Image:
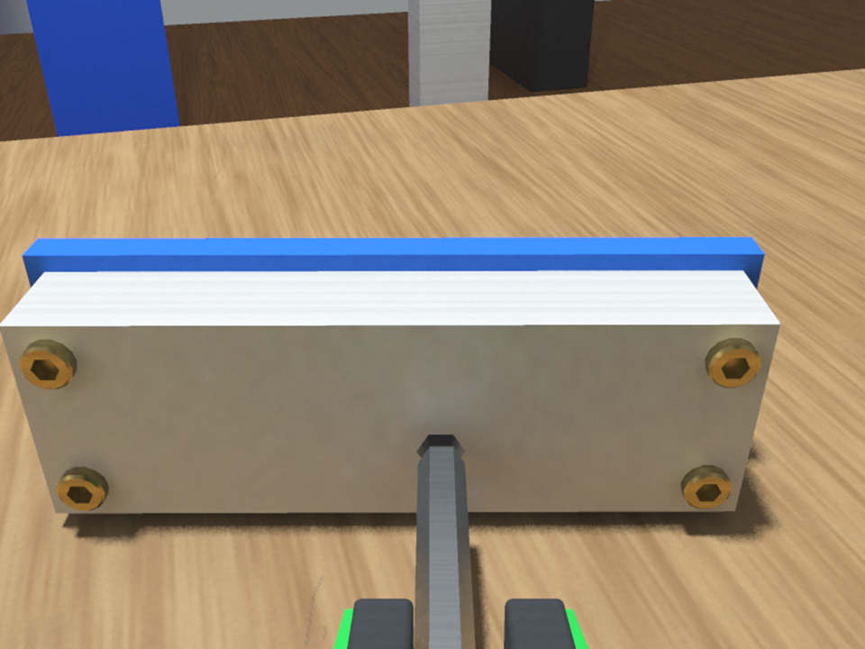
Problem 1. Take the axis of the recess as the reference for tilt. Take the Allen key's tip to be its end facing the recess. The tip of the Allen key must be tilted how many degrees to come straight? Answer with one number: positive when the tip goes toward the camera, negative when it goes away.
+2°

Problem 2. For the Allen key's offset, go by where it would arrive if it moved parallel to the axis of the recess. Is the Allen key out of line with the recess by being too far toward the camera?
Yes

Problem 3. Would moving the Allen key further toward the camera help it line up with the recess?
No

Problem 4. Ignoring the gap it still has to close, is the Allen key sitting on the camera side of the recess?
Yes
